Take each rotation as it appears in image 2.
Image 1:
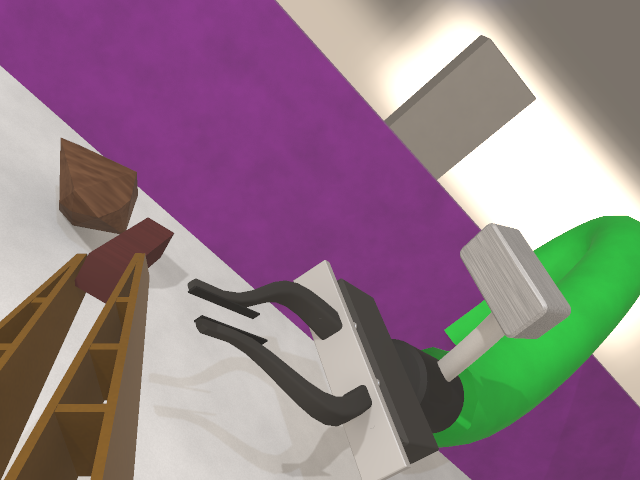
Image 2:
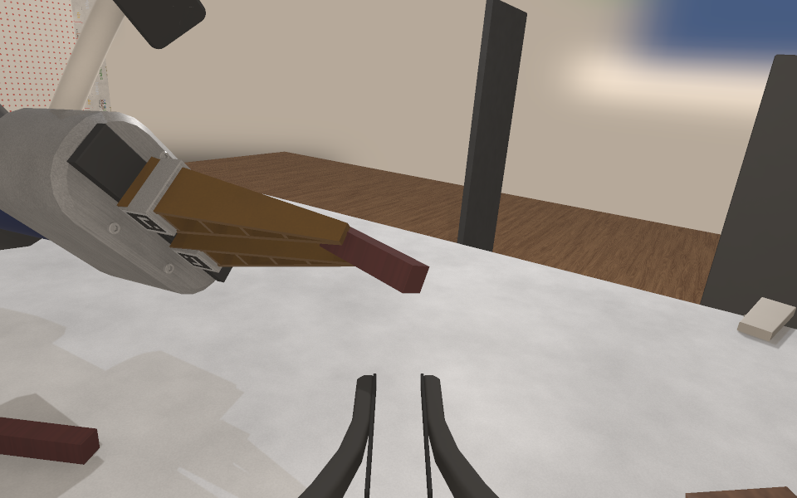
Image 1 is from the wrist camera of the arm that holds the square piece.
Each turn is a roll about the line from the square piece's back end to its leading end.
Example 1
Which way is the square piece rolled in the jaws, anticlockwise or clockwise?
Anticlockwise

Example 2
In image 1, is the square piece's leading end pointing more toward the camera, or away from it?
Away

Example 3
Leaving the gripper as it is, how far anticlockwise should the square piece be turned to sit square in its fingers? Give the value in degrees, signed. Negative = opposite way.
-32
